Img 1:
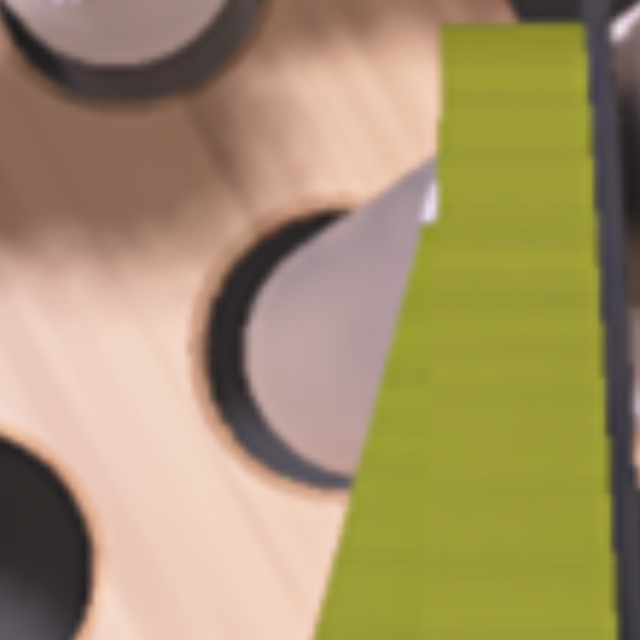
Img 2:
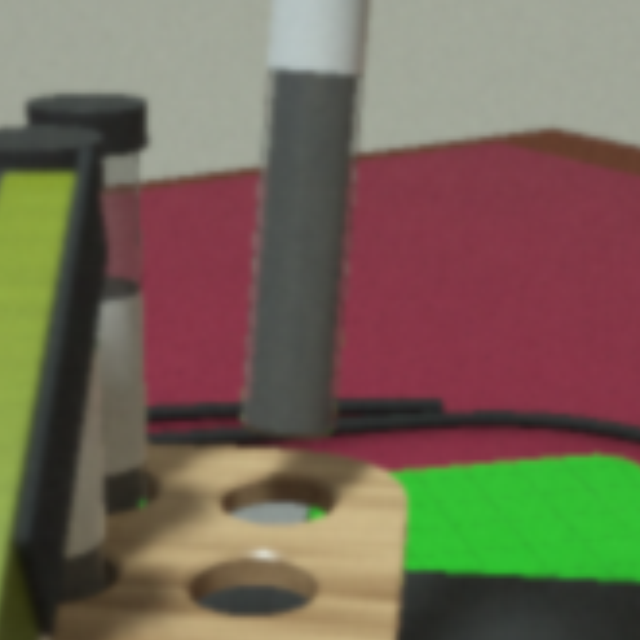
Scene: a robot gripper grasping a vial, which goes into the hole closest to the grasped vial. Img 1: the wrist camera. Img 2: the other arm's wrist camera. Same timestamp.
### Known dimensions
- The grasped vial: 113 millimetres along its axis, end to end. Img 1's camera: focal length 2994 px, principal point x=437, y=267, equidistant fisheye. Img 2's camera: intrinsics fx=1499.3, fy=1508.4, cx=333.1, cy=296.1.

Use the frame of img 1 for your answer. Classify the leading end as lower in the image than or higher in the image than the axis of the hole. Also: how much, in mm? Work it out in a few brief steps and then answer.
Leading end at x=367, y=353, hole at x=343, y=348
Gap along the axis ≈ 11.3 mm
Pushed straight in, it lands at x=369, y=359
Its miss has a component of 10.2 px down in the image
Scale that way ≈ 15.41 px/mm
Offset = 10.2 / 15.41 = 0.7 mm
=> lower, 0.7 mm
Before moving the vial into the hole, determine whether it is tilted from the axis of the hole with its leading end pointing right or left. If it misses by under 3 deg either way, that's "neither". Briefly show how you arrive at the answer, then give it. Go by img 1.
Leading end at x=367, y=353
10 mm back along its center line: x=397, y=340
If it were straight, that would be at x=365, y=348
The difference has a component of 31.6 px right
At about 17.32 px/mm, that's 31.6 / 17.32 = 1.8 mm
Its tail end leans asin(1.8 / 10) = 10° that way, so its leading end points left
=> left
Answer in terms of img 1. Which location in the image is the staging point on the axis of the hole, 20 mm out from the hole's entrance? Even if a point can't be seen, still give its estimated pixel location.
x=336, y=337
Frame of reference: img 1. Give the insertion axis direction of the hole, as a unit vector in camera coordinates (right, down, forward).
[-0.01, 0.06, 1.00]
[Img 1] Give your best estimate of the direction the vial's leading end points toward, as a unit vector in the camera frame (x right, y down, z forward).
[-0.20, 0.10, 0.98]
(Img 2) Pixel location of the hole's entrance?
x=278, y=497
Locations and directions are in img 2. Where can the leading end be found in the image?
x=287, y=429
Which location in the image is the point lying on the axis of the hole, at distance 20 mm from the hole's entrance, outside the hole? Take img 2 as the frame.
x=278, y=380
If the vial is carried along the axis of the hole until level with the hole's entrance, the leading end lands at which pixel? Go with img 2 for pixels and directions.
x=287, y=495
